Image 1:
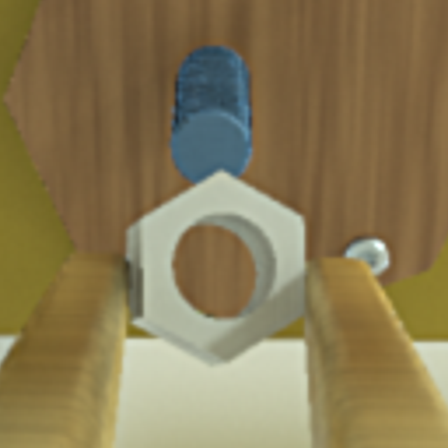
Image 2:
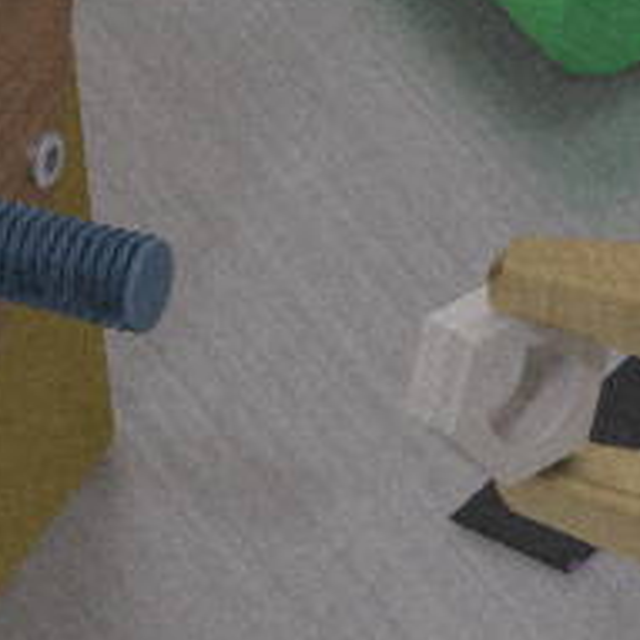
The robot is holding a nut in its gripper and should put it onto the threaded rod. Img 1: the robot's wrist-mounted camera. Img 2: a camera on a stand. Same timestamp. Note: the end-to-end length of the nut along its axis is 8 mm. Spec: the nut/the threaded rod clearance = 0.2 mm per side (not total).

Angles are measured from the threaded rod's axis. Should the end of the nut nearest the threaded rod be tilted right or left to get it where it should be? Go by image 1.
right
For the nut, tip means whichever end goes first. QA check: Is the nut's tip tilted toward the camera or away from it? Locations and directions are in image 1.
The tip is tilted 31° away from the camera.
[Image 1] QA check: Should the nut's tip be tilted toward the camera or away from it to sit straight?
The tip should be tilted 31° toward the camera.
